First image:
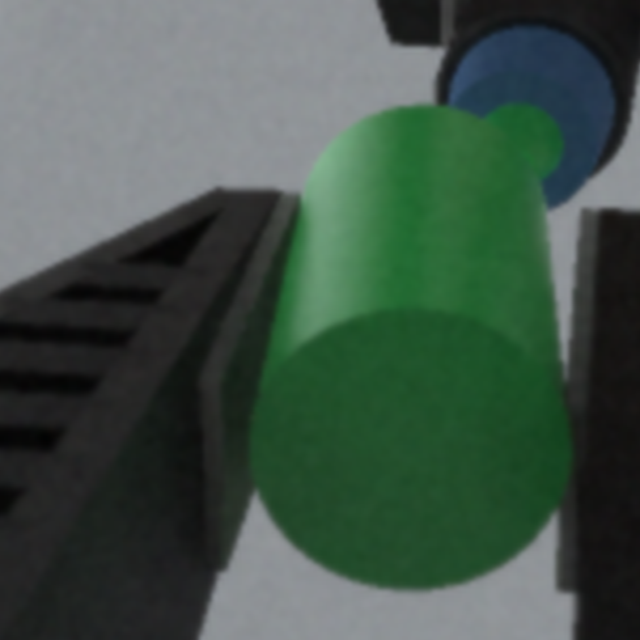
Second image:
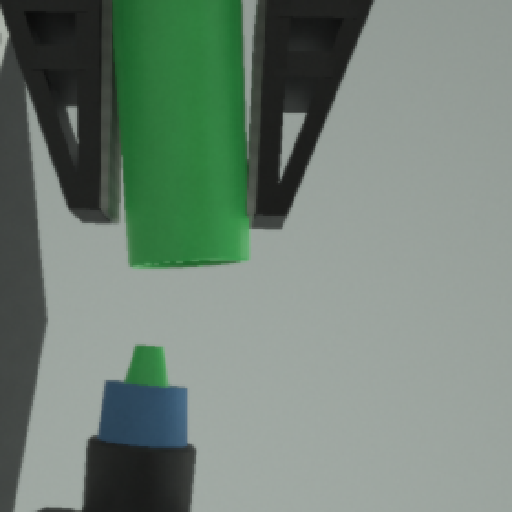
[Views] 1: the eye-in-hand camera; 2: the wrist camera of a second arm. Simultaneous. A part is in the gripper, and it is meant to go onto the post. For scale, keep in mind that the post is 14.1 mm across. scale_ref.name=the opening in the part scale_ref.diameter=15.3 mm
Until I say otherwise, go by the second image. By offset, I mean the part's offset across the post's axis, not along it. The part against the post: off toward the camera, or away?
toward the camera

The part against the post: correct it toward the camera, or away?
away

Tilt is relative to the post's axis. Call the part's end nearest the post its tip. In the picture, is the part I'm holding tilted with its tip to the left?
No

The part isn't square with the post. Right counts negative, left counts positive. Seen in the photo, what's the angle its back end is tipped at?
8°

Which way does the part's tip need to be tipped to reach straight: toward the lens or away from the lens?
Toward the lens, by 3°.
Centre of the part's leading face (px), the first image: (424, 219)
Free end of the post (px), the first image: (511, 171)
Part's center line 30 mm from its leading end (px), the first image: (413, 408)
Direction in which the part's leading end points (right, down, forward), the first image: [-0.04, -0.38, 0.92]
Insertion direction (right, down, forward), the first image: [0.11, -0.43, 0.90]
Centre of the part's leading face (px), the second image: (189, 264)
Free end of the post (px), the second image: (149, 345)
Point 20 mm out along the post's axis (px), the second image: (160, 205)
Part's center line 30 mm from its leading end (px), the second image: (178, 33)
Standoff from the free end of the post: 1.2 cm
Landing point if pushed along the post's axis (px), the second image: (181, 348)
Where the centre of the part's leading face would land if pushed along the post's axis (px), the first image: (449, 156)

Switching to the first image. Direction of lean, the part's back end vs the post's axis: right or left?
Right
